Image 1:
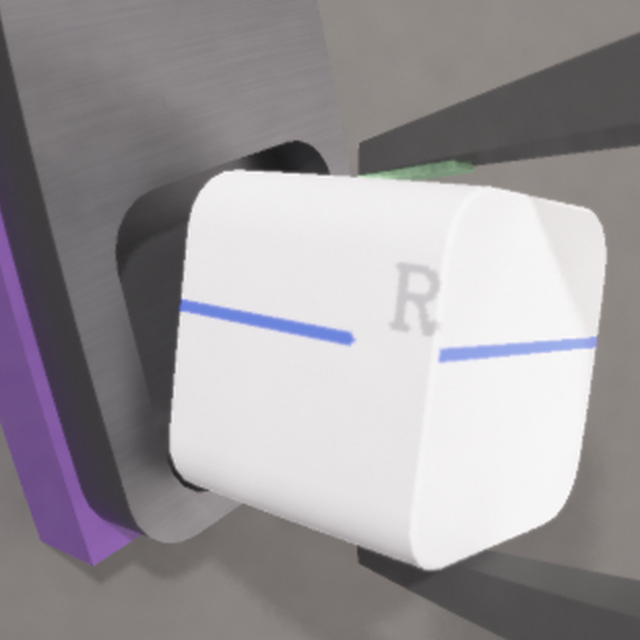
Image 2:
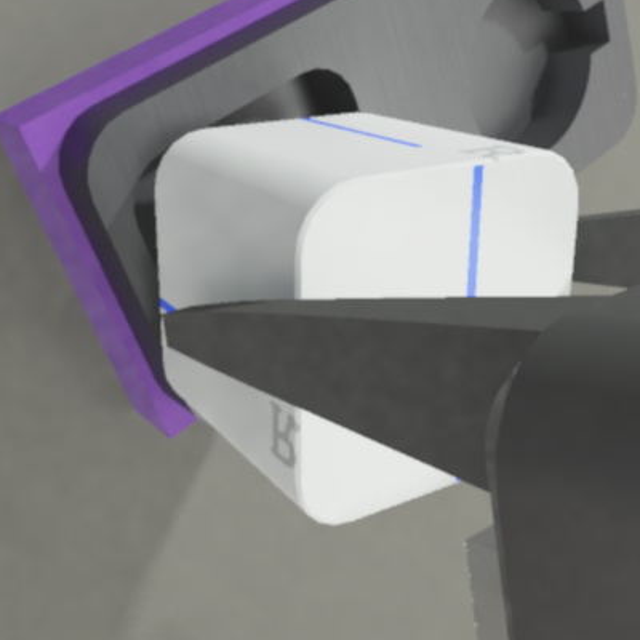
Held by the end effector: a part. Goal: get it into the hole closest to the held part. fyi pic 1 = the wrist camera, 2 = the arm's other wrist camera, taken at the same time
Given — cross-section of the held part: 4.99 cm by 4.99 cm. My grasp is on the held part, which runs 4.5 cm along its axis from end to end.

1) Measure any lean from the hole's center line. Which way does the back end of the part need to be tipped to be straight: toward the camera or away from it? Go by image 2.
The back end needs to be tipped away from the camera.
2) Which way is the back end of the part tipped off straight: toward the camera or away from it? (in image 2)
The back end is tipped toward the camera.
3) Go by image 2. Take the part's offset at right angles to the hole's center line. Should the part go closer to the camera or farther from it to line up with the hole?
Farther
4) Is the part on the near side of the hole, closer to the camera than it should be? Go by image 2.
Yes
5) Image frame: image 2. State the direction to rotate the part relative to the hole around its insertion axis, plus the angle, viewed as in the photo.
counterclockwise, 21°
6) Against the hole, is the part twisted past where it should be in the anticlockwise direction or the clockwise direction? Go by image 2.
clockwise
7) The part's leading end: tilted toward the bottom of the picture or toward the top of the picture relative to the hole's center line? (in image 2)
Up
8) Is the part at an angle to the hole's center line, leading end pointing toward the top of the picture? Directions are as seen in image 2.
Yes
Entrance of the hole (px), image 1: [255, 310]
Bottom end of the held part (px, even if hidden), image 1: [286, 328]
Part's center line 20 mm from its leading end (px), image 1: [382, 348]
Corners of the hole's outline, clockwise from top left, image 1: [101, 208], [322, 129], [370, 386], [181, 513]
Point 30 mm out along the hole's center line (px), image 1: [399, 324]
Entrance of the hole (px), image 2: [280, 232]
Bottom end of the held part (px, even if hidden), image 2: [283, 255]
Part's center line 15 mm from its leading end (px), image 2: [328, 277]
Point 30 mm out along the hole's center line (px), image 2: [386, 269]
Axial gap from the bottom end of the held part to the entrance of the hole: 5 mm
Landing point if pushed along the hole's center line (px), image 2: [269, 249]
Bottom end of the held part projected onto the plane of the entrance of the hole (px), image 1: [267, 326]
